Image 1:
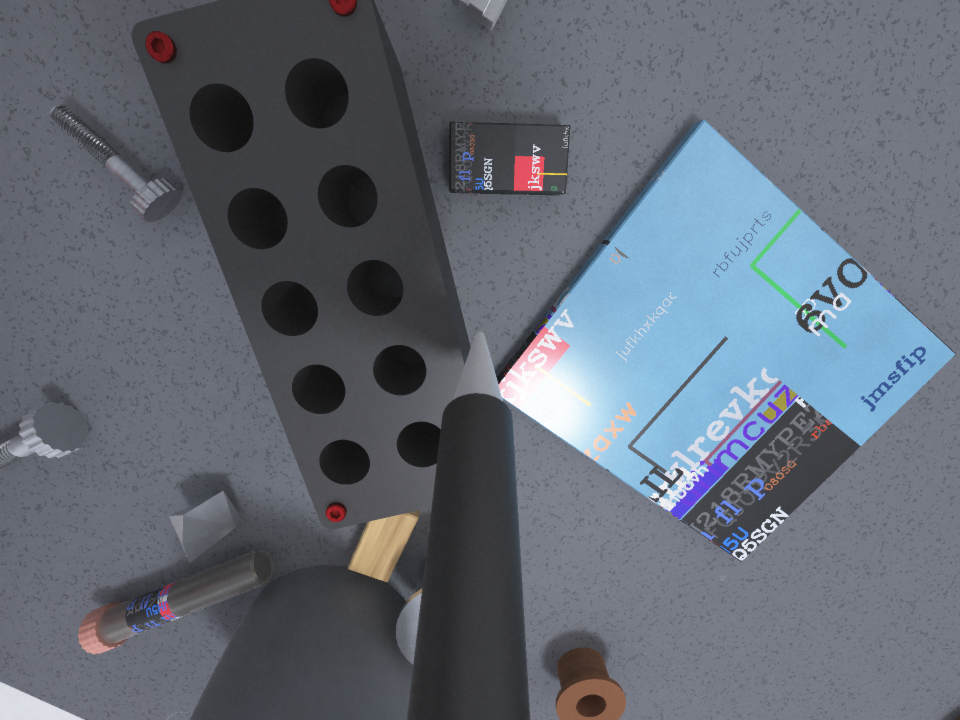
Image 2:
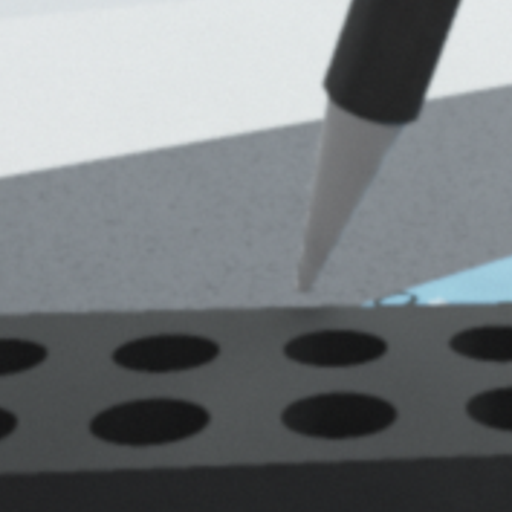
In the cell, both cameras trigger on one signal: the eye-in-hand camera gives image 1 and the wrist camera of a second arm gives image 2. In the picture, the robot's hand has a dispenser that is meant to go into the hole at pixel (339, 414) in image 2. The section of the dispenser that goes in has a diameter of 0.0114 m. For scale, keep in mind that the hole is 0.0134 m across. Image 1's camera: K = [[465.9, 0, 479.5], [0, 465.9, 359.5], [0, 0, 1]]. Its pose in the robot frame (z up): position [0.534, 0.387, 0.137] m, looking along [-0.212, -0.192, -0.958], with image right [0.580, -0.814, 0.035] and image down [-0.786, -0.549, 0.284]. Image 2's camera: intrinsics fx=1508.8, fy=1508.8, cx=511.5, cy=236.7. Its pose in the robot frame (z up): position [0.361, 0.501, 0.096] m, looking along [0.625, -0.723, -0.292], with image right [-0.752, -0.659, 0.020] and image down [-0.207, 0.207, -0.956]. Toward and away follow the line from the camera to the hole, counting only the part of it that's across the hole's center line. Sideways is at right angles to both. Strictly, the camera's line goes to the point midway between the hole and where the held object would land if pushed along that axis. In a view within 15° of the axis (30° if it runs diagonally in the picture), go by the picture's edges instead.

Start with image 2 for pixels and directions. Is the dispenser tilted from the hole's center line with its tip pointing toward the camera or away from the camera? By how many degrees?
away, 8°

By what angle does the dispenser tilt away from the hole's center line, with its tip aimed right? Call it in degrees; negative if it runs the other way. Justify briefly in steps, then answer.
Tip at [302, 289]
30 mm back along its center line: [371, 98]
If it were straight, that would be at [297, 79]
The difference has a component of 72.5 px right
At about 7.48 px/mm, that's 72.5 / 7.48 = 9.7 mm
Its tail end leans asin(9.7 / 30) = 19° that way, so its tip points left
Answer: -19

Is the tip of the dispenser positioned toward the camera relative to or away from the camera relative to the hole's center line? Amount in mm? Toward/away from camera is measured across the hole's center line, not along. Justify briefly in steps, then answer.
Image 2: tip at [302, 289], hole at [339, 414]
Image 1: tip at [479, 335], hole at [318, 389]
Let g be the gap along the axis, d the offset away from image 2's camera, and s the offset to the right in image 2
s ≈ -4.4 mm
In image 2 it looks 17.7 mm out along the axis: 0.92 g + 0.4 d + 0.01 s = 17.7
In image 1 it looks -33.6 mm out along the axis: 0.44 g - 0.74 d + 0.51 s = -33.6
Solving: g = 0.7 mm, d = 42.8 mm
Answer: away, 42.8 mm

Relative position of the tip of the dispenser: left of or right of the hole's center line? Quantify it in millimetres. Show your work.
Tip at [302, 289], hole at [339, 414]
Gap along the axis ≈ 0.5 mm
Pushed straight in, it lands at [302, 293]
Its miss has a component of 34.3 px left
Scale that way ≈ 7.89 px/mm
Offset = 34.3 / 7.89 = 4.3 mm
Answer: left, 4.3 mm
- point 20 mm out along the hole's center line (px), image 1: [290, 422]
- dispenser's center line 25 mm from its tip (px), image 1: [477, 403]
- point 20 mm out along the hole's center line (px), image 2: [337, 248]
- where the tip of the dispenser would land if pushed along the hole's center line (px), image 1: [479, 334]

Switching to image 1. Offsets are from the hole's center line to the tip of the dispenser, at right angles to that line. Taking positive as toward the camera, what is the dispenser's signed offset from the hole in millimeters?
+30.4 mm

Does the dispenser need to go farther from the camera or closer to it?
Farther from the camera, by 30.4 mm.
